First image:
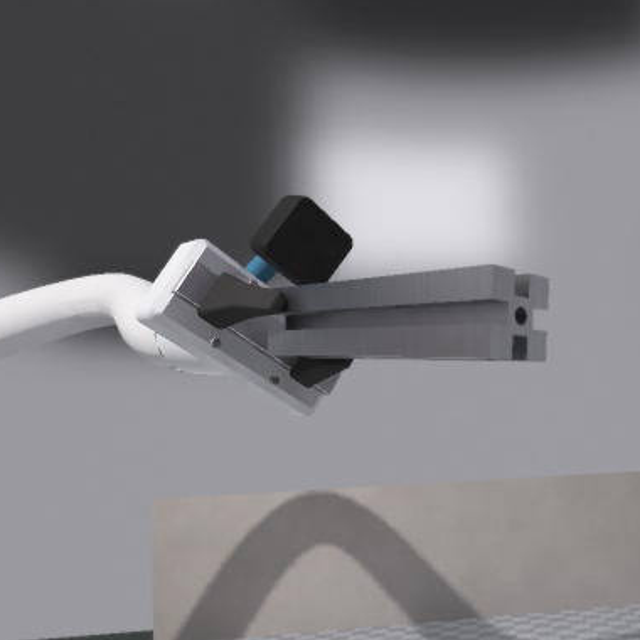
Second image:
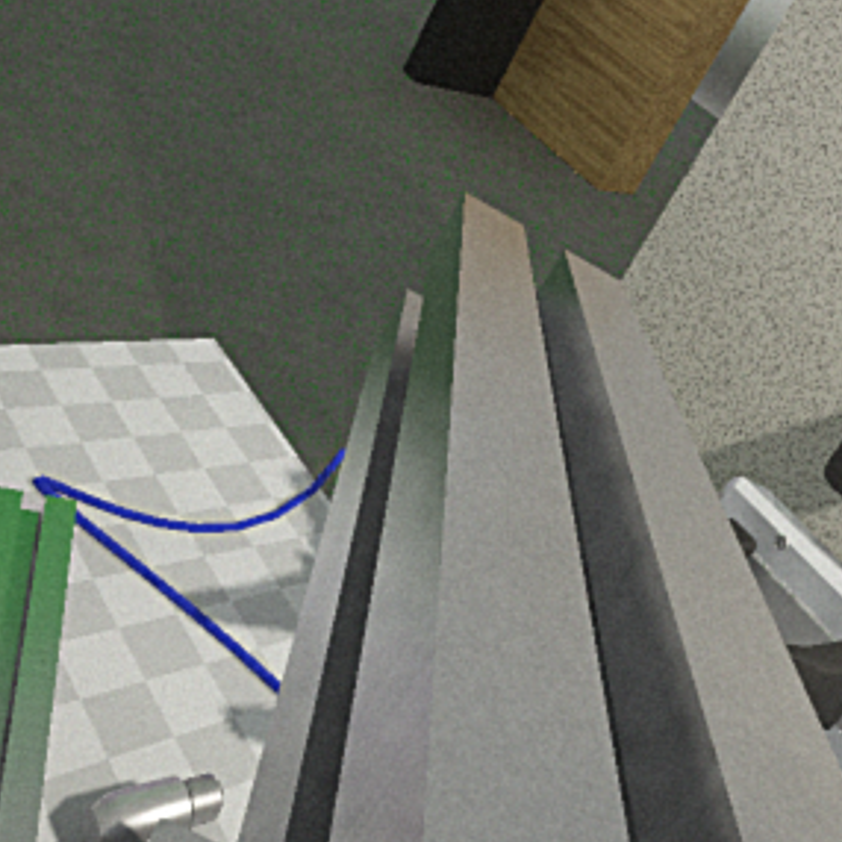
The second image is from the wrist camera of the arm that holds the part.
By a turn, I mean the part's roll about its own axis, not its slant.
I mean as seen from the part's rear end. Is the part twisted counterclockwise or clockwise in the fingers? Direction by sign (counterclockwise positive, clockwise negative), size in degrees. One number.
-31
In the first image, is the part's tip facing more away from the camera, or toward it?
Toward
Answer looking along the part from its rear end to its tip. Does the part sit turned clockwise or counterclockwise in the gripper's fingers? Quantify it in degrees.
31° clockwise
